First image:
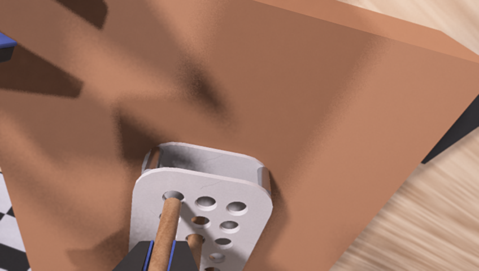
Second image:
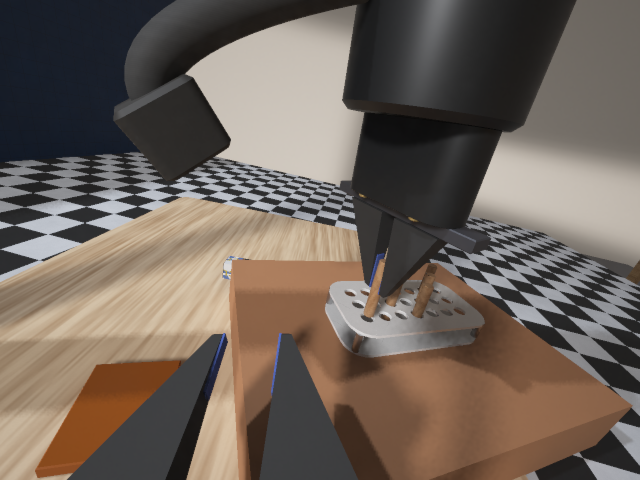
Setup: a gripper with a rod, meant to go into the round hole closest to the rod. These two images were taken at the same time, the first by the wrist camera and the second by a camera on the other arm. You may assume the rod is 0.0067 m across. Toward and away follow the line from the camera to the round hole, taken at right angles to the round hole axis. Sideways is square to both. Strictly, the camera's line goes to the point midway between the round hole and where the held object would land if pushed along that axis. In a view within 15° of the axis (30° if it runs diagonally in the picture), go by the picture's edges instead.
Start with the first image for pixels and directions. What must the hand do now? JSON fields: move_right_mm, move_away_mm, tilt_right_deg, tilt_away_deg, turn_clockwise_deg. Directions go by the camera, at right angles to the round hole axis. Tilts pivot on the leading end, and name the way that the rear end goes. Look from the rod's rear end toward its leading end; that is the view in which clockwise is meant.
{"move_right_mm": 0.0, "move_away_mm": 0.0, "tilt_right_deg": 0, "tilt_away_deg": 0, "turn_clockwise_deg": 0}
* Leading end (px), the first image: (173,202)
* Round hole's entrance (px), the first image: (173,198)
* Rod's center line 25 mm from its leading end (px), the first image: (160,263)
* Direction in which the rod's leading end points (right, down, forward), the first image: [-0.01, -0.61, 0.79]
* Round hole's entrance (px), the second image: (367,317)
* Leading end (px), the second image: (368,314)
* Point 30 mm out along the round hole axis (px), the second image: (381,275)
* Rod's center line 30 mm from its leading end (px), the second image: (382,272)
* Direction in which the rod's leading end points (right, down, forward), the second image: [-0.19, 0.90, 0.38]
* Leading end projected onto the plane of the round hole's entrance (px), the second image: (367,317)
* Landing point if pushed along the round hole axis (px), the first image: (174,198)

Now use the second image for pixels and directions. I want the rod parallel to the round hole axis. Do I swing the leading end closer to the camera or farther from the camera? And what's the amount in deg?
0°
